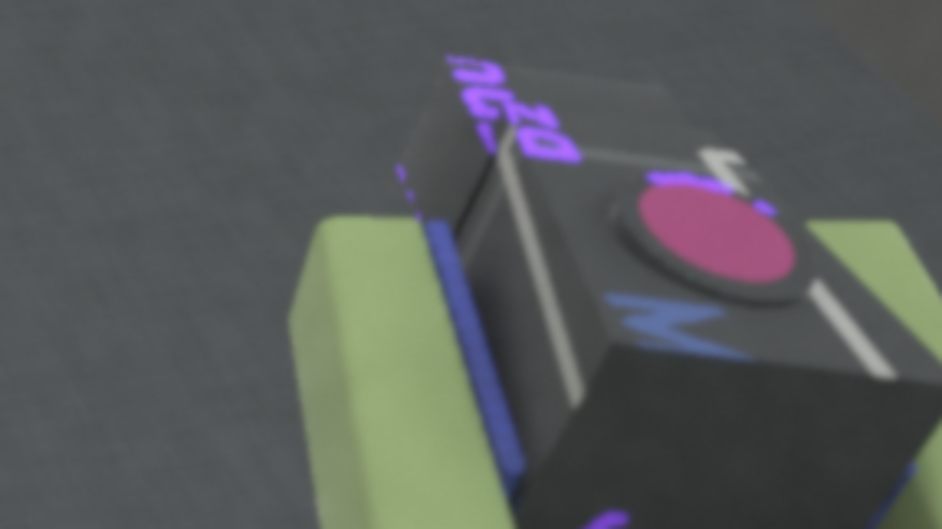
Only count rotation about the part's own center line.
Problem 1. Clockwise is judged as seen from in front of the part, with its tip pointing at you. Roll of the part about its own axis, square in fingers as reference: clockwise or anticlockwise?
Anticlockwise
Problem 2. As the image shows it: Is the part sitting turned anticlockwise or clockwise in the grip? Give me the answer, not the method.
Clockwise
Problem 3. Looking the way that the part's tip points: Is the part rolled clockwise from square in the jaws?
Yes
